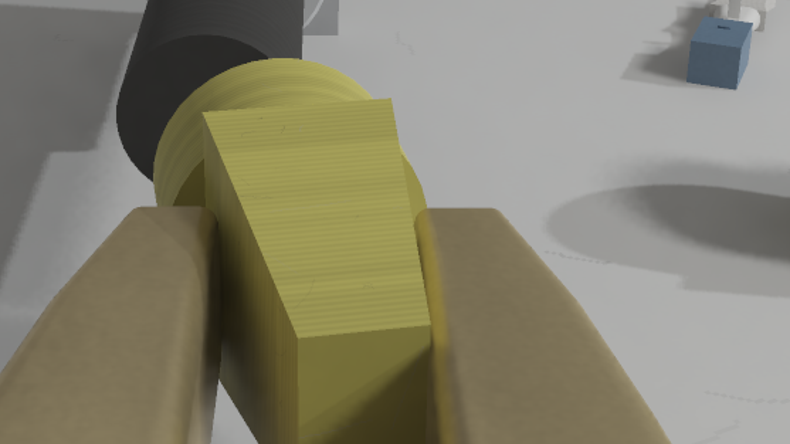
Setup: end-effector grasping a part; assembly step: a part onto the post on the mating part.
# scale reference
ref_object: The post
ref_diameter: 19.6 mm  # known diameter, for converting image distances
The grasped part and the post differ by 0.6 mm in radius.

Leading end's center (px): [275, 170]
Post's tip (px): [207, 119]
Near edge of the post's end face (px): [216, 35]
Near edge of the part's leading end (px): [289, 57]
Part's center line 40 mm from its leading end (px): [357, 401]
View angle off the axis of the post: 25 deg
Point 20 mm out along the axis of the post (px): [192, 209]
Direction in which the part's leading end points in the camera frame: [-0.17, -0.40, 0.90]
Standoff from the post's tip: 11.4 mm
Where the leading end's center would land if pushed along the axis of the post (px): [278, 121]

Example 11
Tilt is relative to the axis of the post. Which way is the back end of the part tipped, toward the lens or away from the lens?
Toward the lens

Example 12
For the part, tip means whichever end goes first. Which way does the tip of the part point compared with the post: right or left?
Left

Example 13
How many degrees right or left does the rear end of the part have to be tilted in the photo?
11° left.
